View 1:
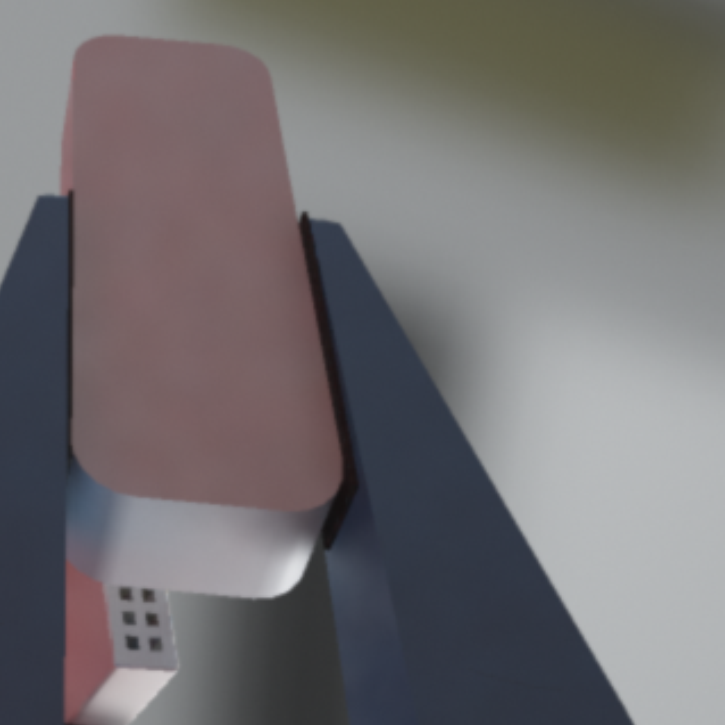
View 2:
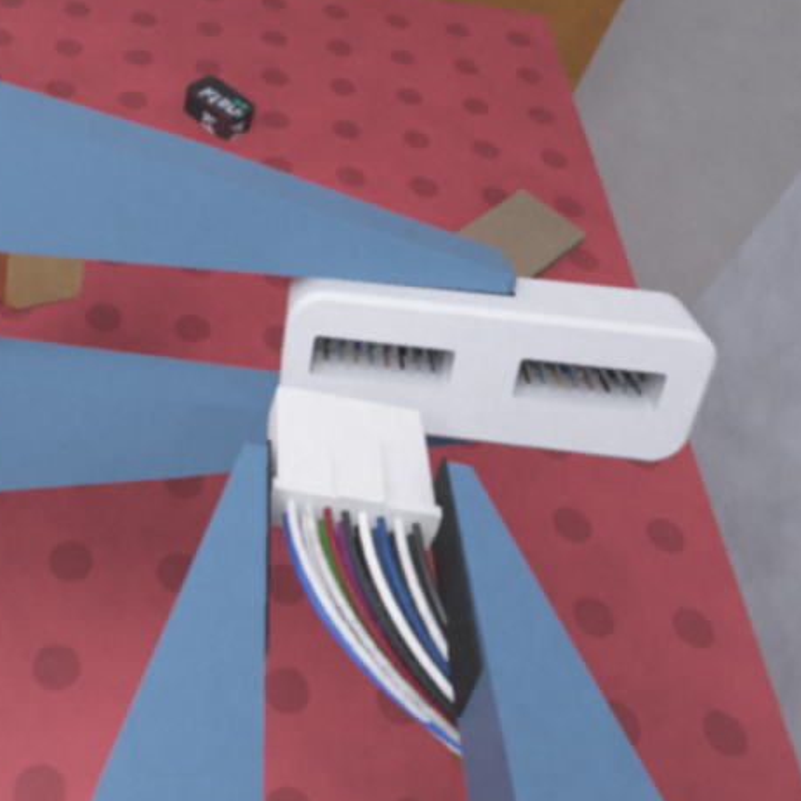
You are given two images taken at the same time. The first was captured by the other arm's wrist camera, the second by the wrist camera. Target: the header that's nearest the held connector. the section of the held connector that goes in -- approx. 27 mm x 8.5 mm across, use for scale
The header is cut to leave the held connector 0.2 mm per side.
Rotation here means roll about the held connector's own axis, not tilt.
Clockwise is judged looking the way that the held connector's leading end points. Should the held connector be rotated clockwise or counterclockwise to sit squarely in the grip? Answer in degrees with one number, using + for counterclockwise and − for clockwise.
+6

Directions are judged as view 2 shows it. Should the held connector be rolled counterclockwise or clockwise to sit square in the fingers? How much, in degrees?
6 deg counterclockwise

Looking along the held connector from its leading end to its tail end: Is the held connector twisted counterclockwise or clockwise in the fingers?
Counterclockwise
